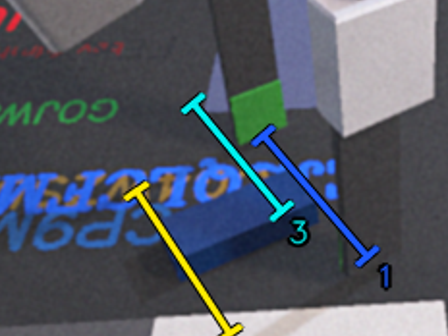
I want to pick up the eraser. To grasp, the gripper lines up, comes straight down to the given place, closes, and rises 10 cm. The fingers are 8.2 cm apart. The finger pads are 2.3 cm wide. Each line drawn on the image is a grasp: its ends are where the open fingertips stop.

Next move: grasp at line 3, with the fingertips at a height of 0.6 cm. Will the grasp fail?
Yes.
